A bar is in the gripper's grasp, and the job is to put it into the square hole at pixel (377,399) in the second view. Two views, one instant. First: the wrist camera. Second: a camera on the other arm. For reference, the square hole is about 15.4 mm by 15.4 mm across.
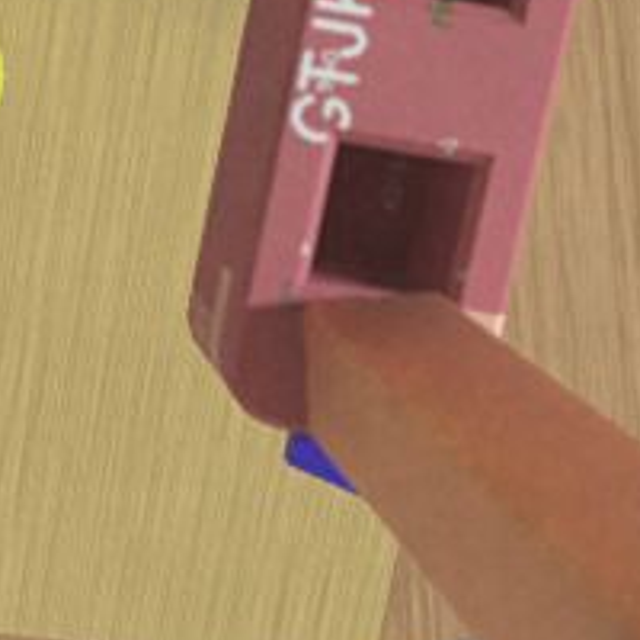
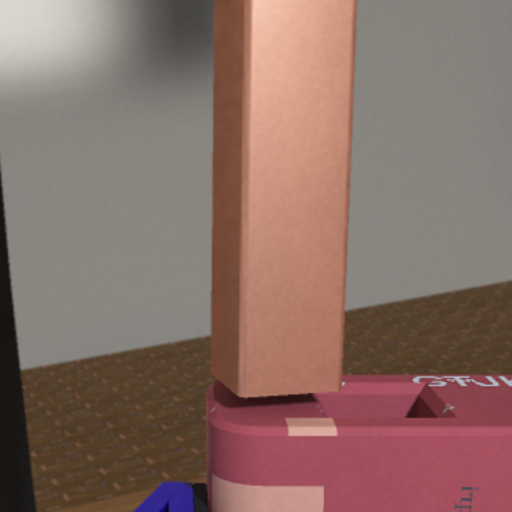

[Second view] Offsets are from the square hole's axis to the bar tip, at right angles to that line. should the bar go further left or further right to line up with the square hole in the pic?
further right
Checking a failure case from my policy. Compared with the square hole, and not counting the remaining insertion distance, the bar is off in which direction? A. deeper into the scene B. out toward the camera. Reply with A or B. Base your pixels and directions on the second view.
B
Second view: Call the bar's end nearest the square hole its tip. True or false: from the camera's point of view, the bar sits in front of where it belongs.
True
